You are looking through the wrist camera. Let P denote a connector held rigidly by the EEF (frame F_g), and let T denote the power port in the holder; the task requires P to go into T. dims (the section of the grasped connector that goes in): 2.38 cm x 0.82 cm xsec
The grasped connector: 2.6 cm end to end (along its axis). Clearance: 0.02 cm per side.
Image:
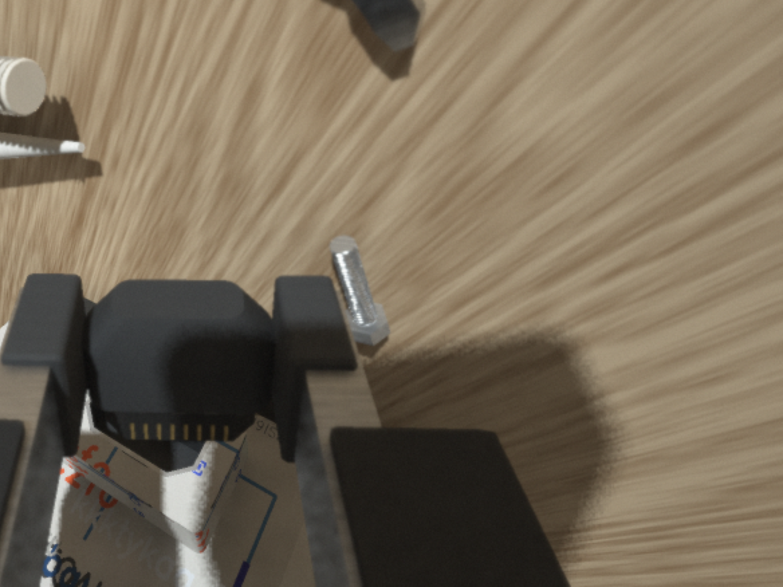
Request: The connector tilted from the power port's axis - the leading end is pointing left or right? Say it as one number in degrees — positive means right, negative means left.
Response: -7.7
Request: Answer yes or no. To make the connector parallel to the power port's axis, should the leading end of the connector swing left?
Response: no
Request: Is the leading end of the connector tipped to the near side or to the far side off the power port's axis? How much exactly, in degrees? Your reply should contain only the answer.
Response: 8.1 degrees to the near side
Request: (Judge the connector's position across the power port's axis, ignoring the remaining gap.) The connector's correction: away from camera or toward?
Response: Away from the camera.
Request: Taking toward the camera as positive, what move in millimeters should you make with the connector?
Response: -10.6 mm
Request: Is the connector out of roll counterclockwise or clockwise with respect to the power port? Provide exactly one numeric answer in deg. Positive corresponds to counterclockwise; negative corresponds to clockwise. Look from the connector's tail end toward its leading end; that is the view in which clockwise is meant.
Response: 30.5
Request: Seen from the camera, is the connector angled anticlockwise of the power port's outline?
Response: Yes
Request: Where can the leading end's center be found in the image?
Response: (179, 417)
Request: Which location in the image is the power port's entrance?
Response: (141, 429)
